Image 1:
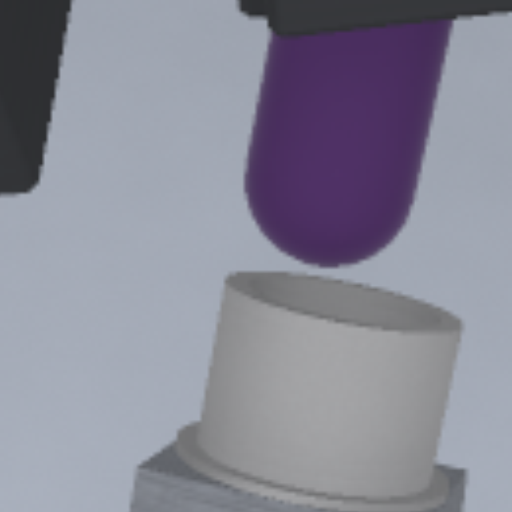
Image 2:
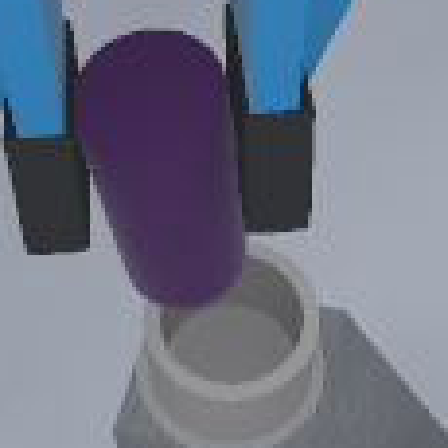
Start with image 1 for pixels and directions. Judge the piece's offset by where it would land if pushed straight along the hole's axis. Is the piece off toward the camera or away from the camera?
toward the camera
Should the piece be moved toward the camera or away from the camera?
away from the camera
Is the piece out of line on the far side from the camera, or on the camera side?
On the camera side, 6 mm.
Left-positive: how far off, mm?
4 mm
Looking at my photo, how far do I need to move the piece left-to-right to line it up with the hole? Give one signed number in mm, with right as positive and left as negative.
+4 mm
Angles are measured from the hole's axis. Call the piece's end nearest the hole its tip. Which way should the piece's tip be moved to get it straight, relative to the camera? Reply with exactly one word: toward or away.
toward
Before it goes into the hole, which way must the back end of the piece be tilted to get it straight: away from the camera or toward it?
The back end must be tilted 5° away from the camera.
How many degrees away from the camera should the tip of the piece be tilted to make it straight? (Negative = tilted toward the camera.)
-5°
